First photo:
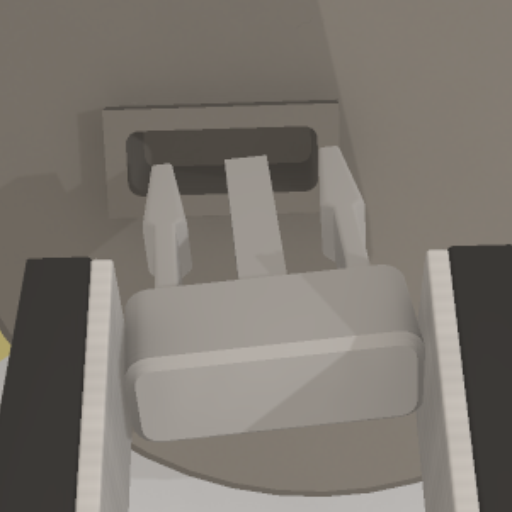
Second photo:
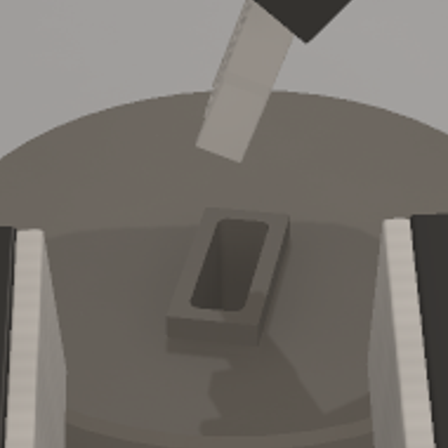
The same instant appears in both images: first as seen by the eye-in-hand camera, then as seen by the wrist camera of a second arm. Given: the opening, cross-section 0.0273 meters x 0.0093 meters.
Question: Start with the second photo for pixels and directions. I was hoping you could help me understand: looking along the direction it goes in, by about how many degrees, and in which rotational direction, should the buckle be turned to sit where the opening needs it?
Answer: 3° clockwise
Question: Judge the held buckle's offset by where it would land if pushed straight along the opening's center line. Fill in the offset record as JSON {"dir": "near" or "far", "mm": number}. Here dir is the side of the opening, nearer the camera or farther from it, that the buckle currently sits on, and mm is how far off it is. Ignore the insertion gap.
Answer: {"dir": "far", "mm": 4.0}
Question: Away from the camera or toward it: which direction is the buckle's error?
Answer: Away from the camera.
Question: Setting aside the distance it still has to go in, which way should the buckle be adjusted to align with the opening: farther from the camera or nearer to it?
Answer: Nearer
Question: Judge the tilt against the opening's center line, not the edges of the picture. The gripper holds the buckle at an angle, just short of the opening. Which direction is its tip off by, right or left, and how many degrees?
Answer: Left, 20 degrees
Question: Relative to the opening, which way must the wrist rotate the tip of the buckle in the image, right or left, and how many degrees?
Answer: Right, 20 degrees
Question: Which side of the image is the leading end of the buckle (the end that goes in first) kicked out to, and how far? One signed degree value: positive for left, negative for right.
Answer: 20°
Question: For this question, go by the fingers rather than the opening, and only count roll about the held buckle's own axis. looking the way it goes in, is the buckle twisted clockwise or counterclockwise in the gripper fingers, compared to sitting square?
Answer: counterclockwise
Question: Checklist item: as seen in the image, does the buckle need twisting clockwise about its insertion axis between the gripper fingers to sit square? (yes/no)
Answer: Yes
